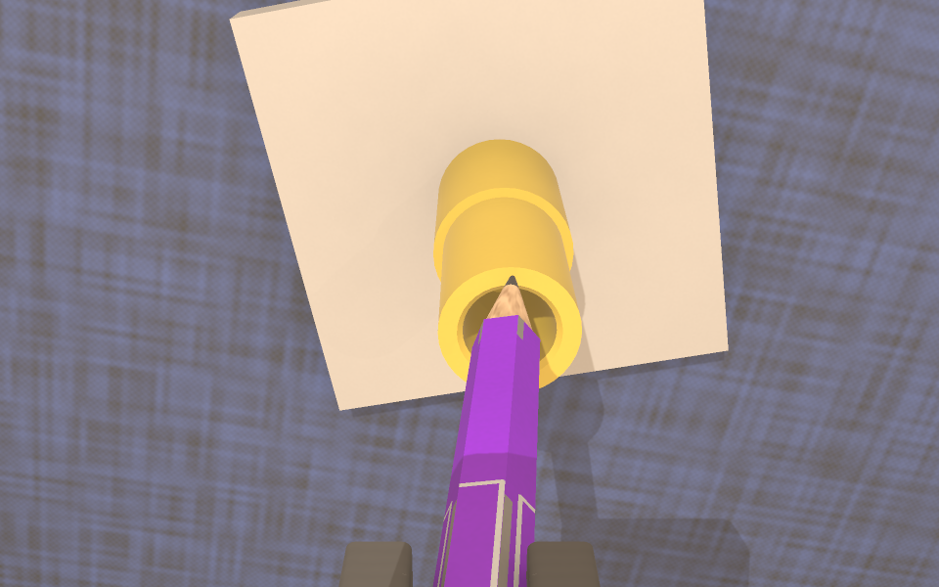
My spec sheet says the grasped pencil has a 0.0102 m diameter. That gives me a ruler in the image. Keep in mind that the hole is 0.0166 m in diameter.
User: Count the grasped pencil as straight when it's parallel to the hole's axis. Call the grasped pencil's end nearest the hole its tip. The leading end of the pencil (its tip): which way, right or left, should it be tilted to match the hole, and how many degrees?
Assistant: Left, 5°

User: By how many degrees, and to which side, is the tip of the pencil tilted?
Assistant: 5° to the right

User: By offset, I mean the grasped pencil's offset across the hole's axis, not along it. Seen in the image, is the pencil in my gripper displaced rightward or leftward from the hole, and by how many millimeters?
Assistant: Rightward, 1.3 mm

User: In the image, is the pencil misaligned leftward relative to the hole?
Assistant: No

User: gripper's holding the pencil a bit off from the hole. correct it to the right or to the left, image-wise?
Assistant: to the left

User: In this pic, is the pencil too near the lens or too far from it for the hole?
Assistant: Too near

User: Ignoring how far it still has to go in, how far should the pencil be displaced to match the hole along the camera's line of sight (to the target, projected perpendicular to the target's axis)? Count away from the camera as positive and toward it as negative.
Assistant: +10.6 mm
